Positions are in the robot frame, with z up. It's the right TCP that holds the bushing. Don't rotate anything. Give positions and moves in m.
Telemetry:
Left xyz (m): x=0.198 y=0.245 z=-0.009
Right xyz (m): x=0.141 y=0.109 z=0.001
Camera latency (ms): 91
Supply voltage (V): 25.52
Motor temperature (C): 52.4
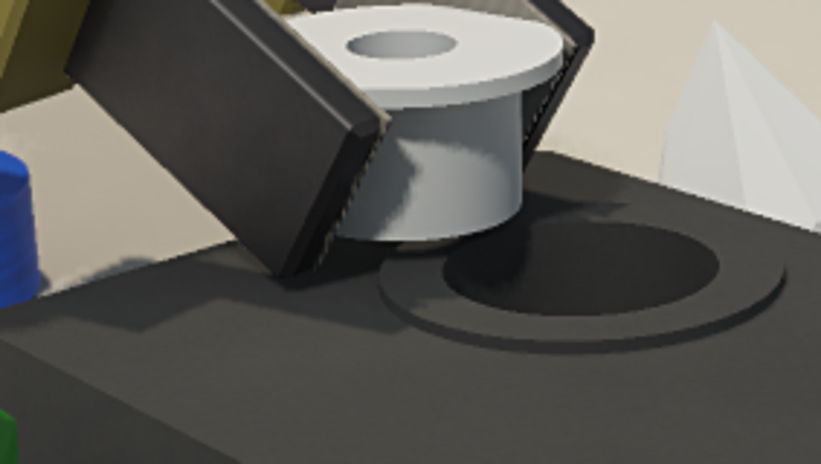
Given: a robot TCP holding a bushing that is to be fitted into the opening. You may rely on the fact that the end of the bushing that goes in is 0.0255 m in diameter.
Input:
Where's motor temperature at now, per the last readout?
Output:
52.4 C
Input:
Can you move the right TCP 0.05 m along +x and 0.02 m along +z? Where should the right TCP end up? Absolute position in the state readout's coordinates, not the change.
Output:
x=0.191 y=0.109 z=0.021
